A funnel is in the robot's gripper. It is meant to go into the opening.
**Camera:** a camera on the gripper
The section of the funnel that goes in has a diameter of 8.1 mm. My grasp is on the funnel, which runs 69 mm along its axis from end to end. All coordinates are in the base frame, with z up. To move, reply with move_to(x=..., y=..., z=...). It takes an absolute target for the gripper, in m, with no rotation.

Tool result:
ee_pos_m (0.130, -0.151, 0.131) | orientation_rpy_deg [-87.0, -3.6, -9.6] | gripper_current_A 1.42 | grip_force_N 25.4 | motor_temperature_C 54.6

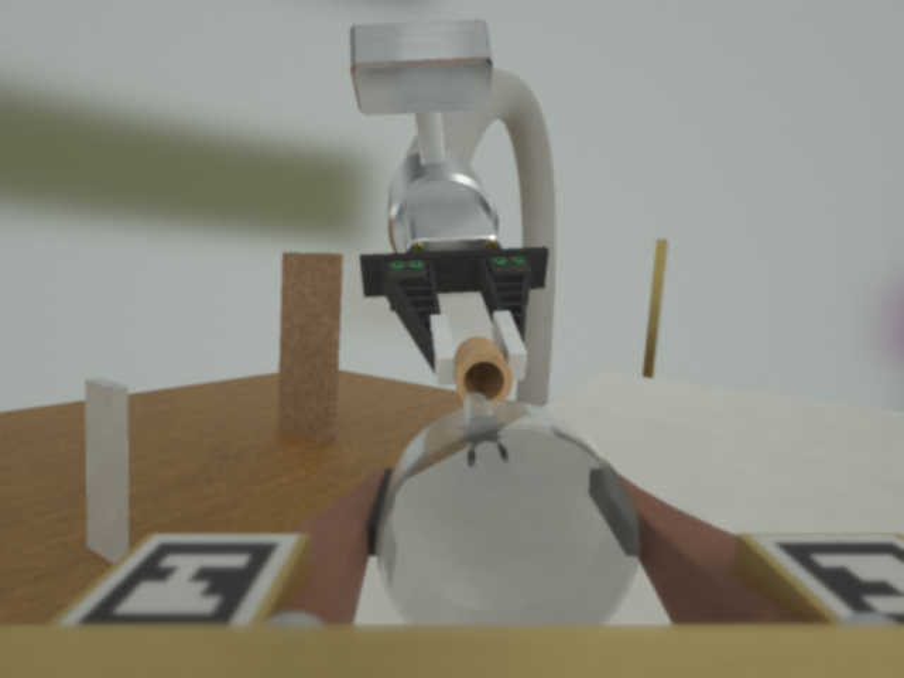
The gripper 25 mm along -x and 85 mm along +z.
move_to(x=0.105, y=-0.151, z=0.216)
